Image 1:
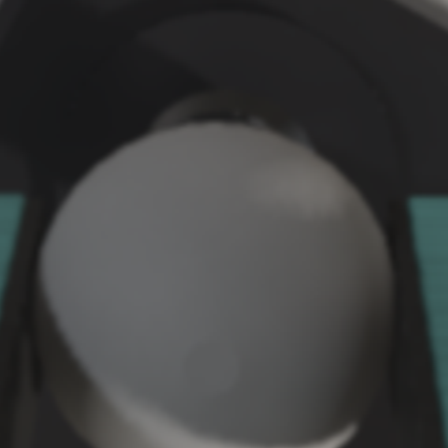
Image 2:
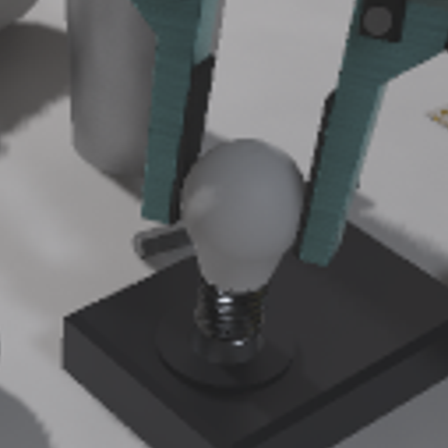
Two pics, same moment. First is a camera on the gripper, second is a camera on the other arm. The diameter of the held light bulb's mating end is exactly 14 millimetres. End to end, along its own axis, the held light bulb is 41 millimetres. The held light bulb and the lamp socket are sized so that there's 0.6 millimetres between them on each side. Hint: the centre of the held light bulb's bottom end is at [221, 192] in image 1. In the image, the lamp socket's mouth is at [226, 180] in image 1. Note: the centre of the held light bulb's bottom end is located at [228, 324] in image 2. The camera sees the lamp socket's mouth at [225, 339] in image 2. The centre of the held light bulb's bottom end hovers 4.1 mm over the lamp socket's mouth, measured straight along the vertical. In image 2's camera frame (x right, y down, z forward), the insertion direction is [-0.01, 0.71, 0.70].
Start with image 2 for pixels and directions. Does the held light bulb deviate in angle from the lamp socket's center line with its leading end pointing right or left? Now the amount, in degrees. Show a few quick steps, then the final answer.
Leading end at [228, 324]
30 mm back along its center line: [244, 199]
If it were straight, that would be at [244, 199]
The difference has a component of 0.4 px right
At about 5.41 px/mm, that's 0.4 / 5.41 = 0.1 mm
Its rear end leans asin(0.1 / 30) = 0° that way
Answer: 0 degrees
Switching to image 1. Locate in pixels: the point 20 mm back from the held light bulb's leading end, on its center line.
[217, 265]
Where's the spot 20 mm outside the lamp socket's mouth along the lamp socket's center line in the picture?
[223, 249]
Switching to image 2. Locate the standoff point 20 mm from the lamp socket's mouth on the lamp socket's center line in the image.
[235, 259]
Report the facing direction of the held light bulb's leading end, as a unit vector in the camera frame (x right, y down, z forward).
[-0.02, 0.71, 0.71]
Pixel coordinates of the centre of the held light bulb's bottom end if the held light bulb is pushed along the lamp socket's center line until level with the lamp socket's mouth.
[226, 339]
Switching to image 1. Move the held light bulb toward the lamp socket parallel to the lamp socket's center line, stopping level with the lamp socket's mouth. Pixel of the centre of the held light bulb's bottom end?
[222, 180]
